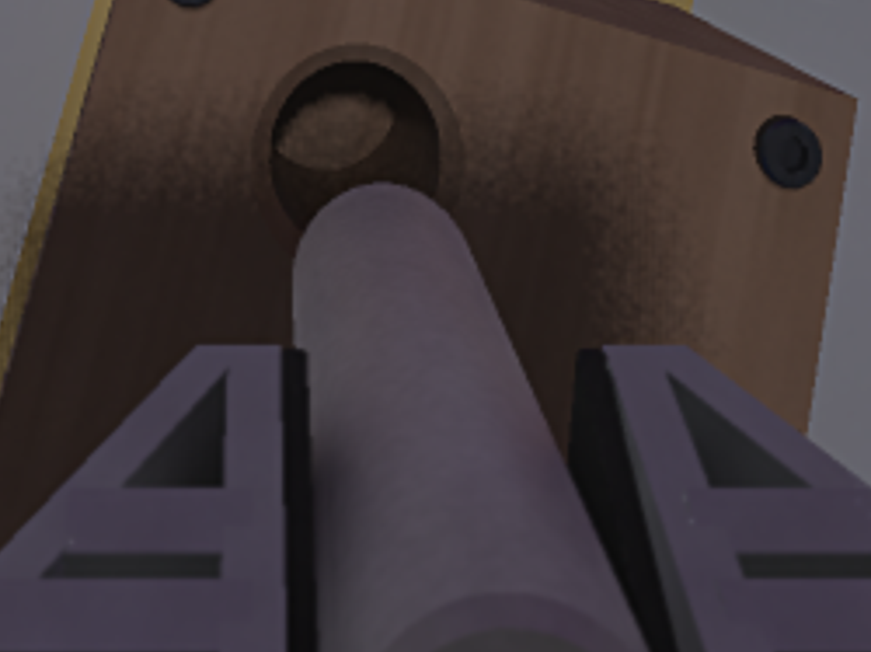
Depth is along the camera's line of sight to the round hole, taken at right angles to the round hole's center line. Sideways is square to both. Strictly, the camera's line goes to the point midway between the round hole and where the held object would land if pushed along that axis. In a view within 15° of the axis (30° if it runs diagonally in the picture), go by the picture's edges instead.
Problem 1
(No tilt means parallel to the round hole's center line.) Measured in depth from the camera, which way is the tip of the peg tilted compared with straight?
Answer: Away from the camera
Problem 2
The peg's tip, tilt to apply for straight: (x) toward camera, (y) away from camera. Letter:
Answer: x
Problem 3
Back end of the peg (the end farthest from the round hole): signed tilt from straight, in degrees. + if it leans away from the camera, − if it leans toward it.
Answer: -2°
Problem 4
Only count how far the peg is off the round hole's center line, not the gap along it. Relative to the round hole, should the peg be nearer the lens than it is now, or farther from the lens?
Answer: Nearer
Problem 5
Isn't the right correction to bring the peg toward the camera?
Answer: Yes
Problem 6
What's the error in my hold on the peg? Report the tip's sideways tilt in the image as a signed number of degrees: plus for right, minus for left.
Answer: 3°
